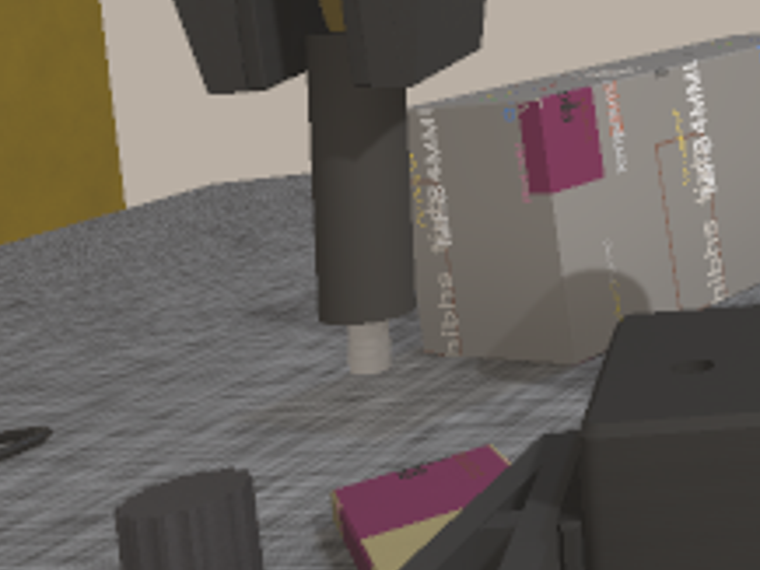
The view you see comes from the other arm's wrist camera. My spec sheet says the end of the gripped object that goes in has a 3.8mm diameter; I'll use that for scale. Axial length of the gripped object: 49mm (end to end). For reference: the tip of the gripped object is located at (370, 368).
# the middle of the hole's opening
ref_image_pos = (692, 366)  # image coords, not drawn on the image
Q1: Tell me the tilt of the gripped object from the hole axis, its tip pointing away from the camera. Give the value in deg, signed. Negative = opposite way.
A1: 0

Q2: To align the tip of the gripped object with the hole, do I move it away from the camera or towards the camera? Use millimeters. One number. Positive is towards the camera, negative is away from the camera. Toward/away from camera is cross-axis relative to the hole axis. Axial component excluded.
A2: 12

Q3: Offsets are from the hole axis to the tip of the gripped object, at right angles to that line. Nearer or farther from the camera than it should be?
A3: farther

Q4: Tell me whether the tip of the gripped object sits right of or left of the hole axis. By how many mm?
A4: 30 mm left

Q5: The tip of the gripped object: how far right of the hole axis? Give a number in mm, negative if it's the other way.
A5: -30

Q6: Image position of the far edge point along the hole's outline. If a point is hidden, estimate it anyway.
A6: (689, 360)

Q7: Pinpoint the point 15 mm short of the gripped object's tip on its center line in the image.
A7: (363, 213)

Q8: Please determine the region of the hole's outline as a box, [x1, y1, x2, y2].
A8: [669, 359, 714, 373]

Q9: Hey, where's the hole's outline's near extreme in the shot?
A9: (695, 373)

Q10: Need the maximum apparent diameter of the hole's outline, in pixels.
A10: 45

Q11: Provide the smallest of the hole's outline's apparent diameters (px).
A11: 13

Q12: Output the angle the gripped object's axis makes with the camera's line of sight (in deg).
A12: 75

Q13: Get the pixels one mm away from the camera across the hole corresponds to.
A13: 3.3

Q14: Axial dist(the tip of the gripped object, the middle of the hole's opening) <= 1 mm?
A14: Yes

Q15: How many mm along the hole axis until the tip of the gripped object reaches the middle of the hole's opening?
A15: 0 mm

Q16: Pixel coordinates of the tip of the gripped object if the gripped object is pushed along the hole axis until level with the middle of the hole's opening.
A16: (370, 370)
